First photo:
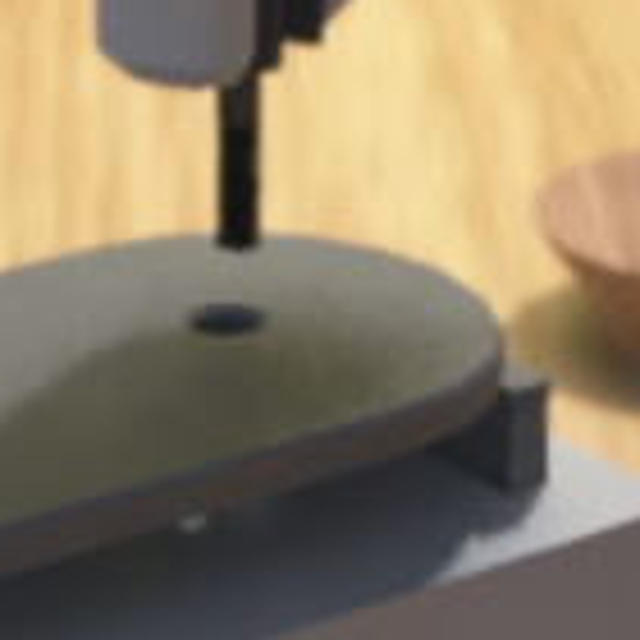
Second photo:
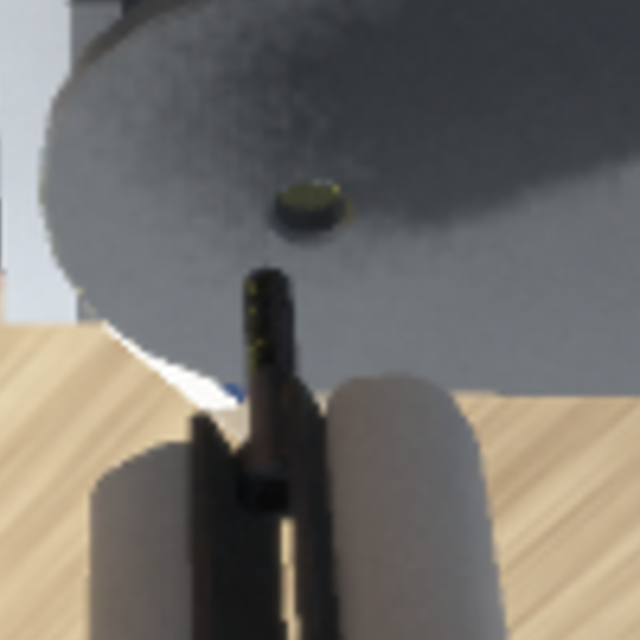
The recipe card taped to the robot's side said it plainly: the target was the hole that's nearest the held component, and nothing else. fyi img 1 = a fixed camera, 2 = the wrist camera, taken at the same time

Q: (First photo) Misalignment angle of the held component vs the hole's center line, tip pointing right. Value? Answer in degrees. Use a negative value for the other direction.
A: 0
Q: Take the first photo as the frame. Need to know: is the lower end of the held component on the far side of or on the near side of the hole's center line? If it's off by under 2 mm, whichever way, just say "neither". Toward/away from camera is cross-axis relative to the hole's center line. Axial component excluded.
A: far side
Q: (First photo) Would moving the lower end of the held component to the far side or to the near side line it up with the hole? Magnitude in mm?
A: near side, 3.6 mm
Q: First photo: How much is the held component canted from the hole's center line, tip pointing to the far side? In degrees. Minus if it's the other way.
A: 0
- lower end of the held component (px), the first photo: x=238, y=244
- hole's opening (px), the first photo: x=225, y=319
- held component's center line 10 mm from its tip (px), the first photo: x=239, y=88
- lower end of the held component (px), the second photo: x=267, y=284
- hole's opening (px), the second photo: x=311, y=213
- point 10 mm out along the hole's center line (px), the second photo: x=320, y=332
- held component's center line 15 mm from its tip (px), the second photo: x=278, y=477
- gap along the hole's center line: 3.4 mm
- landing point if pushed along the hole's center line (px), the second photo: x=264, y=244
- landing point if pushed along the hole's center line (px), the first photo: x=238, y=297
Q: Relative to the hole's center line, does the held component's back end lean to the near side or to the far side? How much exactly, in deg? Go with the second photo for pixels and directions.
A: 0 degrees
